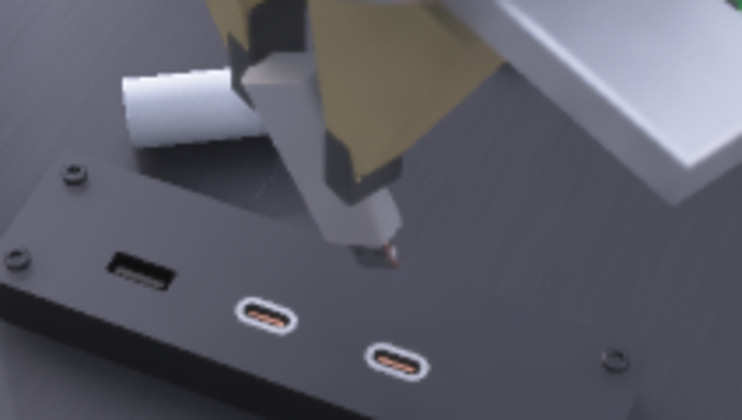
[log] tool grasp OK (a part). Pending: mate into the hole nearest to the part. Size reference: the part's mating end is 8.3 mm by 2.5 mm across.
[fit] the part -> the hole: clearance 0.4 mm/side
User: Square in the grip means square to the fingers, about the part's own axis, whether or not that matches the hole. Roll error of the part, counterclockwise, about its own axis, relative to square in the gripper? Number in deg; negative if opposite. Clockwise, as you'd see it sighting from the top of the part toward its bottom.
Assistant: 26
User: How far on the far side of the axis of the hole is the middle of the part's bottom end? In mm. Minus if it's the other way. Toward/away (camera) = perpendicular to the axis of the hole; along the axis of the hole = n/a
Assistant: 2
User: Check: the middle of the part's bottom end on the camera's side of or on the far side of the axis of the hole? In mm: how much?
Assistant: far side, 2 mm
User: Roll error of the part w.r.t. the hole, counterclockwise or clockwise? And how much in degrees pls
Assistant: clockwise, 5°
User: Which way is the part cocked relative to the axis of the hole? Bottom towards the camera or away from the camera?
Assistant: towards
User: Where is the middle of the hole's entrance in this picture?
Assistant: (396, 361)
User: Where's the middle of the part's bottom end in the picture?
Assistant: (380, 263)
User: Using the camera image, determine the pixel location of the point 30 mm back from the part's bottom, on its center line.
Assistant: (303, 110)
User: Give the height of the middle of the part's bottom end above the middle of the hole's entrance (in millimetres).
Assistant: 24 mm
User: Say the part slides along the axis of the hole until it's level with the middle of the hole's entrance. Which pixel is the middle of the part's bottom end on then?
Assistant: (374, 352)
